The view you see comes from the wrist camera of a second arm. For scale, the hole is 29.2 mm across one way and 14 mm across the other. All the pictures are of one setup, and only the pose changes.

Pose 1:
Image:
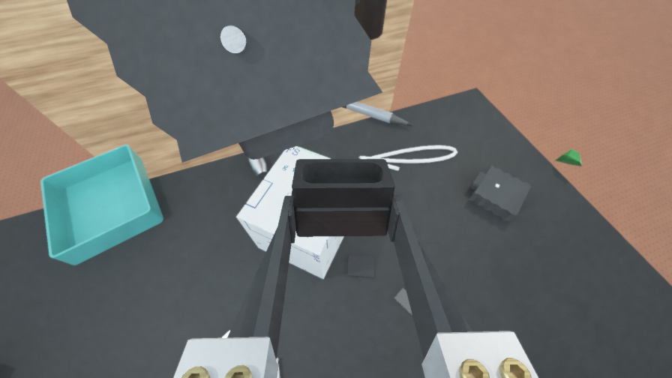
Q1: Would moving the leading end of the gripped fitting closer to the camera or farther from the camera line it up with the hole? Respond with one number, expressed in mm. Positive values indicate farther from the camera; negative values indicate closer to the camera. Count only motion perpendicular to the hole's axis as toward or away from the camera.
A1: 4.6
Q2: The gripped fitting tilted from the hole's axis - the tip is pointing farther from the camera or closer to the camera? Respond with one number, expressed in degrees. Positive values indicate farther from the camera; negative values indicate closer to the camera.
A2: -2
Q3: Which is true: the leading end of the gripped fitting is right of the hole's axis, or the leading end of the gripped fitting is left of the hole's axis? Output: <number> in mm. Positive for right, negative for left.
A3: -16.7
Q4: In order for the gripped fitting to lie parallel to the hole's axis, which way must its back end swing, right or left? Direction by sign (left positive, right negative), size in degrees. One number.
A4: -19
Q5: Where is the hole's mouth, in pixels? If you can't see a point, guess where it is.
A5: [342, 172]
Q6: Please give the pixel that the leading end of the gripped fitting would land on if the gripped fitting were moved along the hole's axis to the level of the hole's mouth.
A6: [294, 180]

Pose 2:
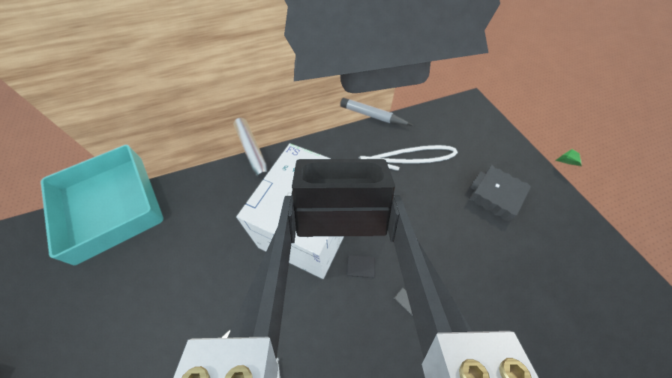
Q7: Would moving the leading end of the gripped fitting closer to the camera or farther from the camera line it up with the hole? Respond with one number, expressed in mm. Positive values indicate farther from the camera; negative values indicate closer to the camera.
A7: -14.0
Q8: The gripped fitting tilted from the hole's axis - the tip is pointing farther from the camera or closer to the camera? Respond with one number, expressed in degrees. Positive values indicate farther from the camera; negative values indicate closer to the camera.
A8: 6
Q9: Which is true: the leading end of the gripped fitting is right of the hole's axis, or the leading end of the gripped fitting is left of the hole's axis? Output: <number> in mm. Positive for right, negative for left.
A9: 12.0
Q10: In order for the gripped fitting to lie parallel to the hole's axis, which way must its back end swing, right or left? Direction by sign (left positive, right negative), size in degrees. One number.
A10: -6
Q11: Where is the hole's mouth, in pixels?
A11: [342, 172]
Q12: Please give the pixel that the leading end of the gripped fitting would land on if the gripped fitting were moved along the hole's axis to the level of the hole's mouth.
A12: [375, 155]

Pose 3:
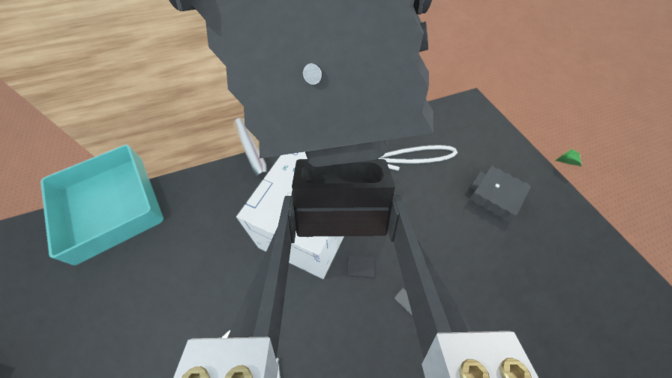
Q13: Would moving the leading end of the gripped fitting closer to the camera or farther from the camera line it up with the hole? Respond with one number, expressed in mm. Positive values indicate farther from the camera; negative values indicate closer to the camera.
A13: -2.2
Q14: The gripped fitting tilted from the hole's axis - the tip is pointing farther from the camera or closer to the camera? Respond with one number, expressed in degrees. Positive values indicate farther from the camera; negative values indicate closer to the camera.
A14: -4
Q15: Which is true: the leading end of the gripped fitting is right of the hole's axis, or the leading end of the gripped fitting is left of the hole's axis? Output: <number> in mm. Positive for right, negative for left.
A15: 1.8
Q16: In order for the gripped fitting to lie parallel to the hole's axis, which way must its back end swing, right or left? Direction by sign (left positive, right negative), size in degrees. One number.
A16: -17
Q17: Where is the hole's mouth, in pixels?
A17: [342, 172]
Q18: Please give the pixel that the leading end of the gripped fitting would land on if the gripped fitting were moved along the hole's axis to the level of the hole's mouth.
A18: [347, 169]

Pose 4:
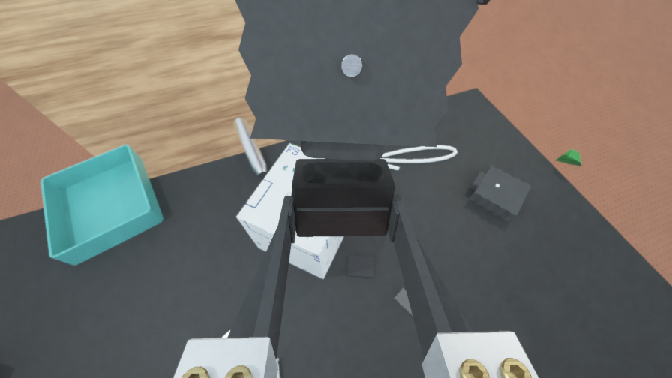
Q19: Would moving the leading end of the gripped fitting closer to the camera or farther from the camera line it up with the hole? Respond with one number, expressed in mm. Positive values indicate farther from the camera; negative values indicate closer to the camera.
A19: -2.8
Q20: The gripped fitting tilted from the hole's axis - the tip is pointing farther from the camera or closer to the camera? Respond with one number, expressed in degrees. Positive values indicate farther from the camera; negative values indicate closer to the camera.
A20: -1
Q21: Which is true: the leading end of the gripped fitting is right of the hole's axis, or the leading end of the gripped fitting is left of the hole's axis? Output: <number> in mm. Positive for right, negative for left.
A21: -0.3
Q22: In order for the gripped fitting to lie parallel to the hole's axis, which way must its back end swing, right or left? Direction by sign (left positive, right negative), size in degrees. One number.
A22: 3
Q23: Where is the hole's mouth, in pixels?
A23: [342, 172]
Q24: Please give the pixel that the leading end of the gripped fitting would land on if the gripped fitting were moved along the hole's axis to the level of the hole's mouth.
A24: [341, 168]

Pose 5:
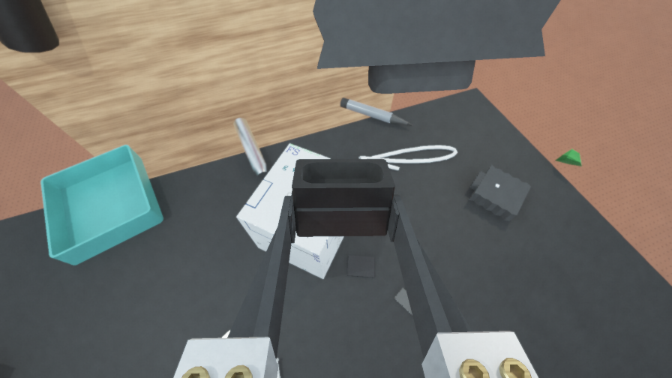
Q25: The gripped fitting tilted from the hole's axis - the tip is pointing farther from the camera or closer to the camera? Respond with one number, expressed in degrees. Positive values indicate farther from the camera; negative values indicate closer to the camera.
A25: -7
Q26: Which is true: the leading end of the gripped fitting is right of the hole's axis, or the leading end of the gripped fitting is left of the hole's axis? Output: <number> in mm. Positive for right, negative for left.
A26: 21.2
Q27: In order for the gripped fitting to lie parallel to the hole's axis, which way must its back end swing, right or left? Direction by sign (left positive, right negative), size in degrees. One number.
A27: -5
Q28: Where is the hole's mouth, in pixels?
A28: [342, 172]
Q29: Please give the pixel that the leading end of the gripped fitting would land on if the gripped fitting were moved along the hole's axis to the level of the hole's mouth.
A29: [402, 173]

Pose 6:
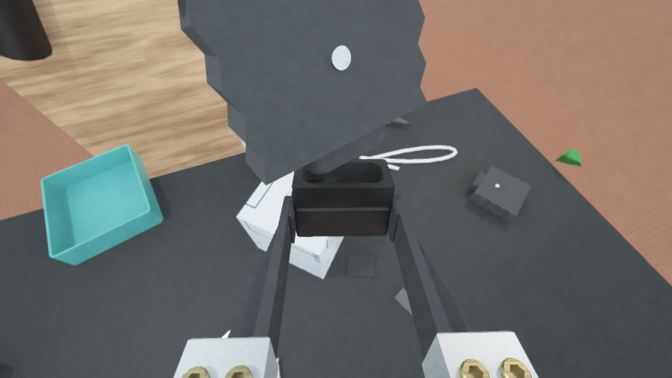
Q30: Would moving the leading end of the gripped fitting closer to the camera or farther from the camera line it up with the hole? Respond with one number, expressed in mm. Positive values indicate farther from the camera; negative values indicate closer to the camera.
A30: 2.4
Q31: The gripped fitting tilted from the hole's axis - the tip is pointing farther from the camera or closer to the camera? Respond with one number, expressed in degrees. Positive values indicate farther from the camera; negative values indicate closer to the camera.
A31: 1
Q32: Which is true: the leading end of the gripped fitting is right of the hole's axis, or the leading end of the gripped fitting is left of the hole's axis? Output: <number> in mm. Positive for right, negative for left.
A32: 0.3
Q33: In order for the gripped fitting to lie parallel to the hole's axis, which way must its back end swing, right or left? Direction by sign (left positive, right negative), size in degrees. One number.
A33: -14
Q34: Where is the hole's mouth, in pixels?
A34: [342, 172]
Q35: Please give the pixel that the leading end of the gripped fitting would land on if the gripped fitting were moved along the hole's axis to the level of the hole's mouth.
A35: [343, 175]

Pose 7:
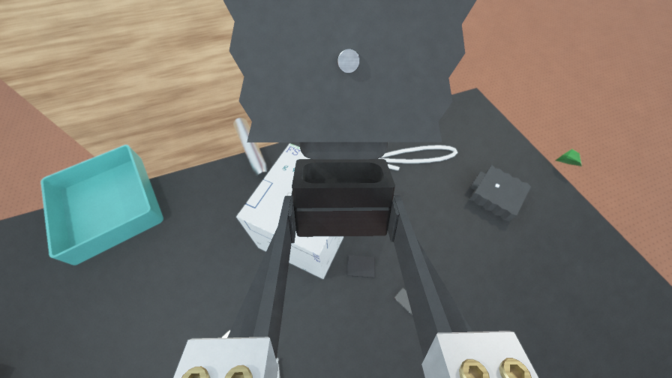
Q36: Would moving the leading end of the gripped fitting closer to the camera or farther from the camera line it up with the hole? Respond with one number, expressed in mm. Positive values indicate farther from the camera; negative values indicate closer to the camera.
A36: 0.0
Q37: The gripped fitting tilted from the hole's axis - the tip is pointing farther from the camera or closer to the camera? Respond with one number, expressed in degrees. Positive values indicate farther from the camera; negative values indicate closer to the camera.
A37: 0
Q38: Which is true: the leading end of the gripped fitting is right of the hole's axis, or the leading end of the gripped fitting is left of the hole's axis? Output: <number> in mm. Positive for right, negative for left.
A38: 0.0
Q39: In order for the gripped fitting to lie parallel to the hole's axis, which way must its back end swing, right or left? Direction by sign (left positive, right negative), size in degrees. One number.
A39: 0
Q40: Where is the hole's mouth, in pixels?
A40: [342, 172]
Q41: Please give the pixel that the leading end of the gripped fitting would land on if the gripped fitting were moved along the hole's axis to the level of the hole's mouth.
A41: [342, 172]

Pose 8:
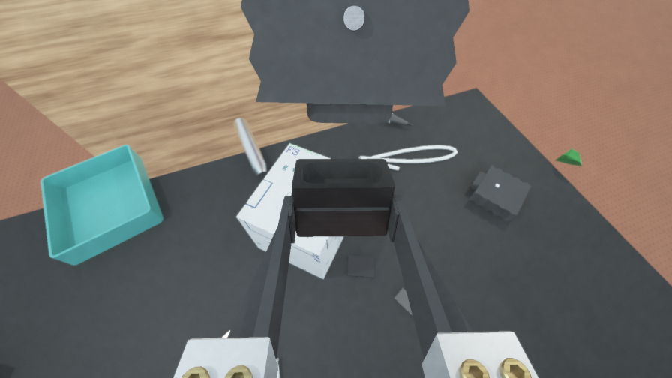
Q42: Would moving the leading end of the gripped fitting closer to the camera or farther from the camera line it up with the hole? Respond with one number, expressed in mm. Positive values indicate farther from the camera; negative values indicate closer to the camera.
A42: -9.0
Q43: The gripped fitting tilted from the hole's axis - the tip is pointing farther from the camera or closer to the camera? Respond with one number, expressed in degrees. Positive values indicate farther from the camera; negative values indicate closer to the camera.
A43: 0
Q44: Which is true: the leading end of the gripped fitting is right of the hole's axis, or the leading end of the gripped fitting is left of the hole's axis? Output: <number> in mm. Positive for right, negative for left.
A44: 1.5
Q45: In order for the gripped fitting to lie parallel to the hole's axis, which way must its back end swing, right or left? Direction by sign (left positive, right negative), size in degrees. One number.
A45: 0
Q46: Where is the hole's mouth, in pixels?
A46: [342, 172]
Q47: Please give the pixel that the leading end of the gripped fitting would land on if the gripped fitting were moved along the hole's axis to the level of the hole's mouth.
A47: [347, 160]
